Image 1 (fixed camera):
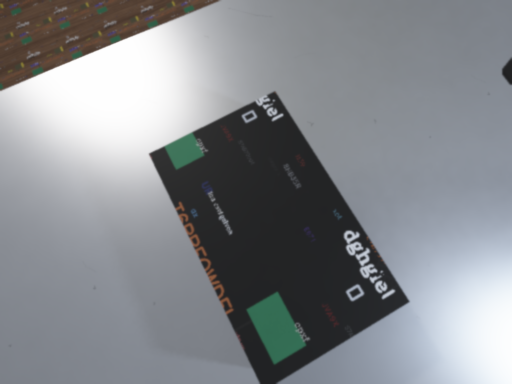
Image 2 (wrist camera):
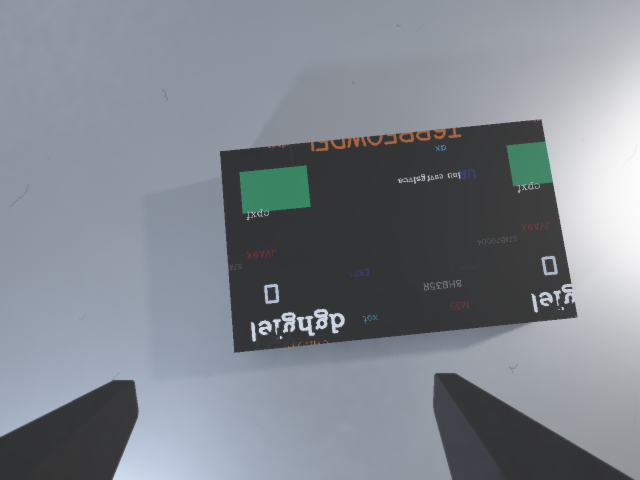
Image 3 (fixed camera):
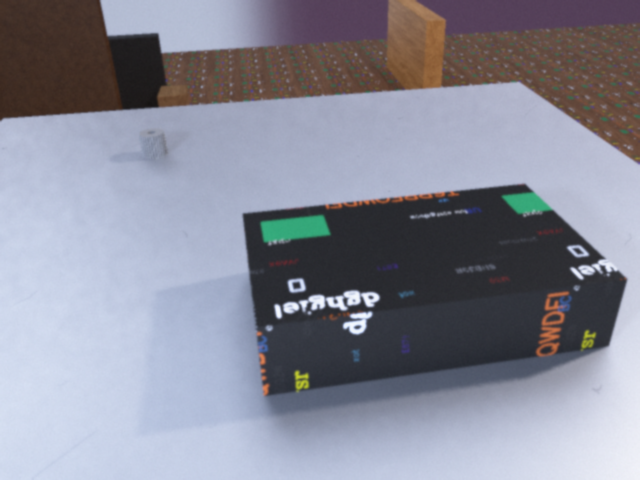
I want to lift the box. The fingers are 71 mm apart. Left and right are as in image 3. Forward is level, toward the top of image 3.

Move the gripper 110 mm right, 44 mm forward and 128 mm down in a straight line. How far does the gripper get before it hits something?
All the way
